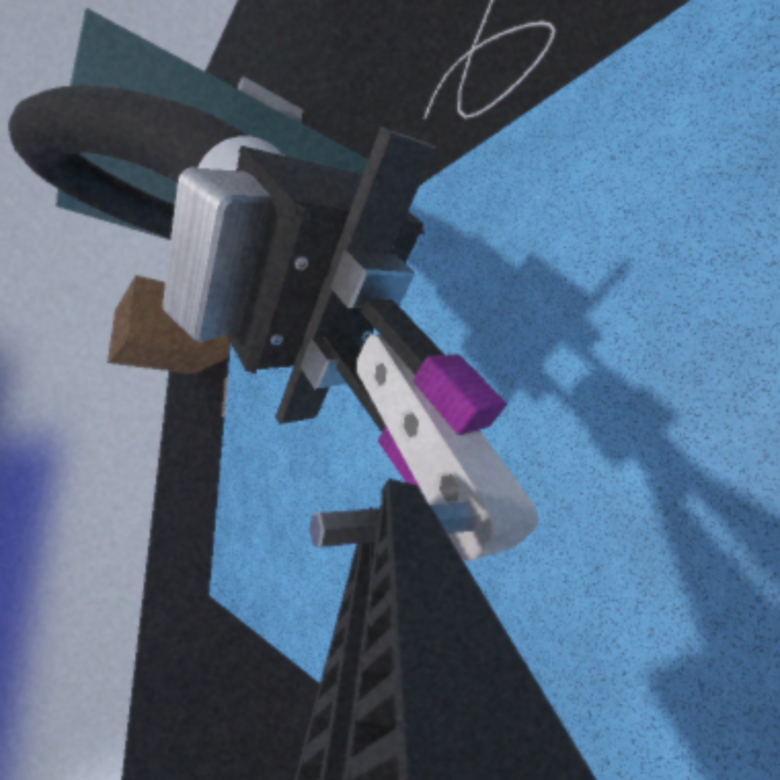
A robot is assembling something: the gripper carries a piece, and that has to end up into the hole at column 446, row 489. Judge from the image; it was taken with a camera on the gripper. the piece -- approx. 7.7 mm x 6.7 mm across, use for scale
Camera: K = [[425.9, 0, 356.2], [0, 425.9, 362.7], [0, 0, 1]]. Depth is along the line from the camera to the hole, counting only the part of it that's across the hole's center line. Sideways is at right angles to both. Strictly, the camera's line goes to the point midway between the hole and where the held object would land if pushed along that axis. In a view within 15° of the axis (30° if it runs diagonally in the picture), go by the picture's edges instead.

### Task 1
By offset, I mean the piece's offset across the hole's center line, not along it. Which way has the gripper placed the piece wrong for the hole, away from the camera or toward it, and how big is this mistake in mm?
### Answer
Toward the camera, 5.7 mm.

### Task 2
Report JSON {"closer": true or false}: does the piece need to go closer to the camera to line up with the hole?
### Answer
{"closer": false}

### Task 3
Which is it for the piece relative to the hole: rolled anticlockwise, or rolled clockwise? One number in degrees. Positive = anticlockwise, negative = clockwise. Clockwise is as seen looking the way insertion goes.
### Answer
0

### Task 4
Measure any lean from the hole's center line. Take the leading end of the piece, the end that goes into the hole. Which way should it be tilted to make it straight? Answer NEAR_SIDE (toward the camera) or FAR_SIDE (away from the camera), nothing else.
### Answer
FAR_SIDE

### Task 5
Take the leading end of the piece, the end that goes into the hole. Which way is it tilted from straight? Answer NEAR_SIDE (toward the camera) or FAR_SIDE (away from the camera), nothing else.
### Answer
NEAR_SIDE

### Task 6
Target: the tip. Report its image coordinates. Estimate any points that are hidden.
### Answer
(467, 516)

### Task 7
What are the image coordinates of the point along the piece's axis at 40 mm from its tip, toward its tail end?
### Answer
(317, 529)

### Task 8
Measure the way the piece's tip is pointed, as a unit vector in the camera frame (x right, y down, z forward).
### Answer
[0.89, 0.09, 0.45]

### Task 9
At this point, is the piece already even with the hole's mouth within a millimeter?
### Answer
Yes

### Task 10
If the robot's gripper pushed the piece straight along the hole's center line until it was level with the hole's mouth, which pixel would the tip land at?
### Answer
(468, 516)

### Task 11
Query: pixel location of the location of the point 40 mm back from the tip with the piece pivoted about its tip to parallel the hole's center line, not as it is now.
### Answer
(322, 547)
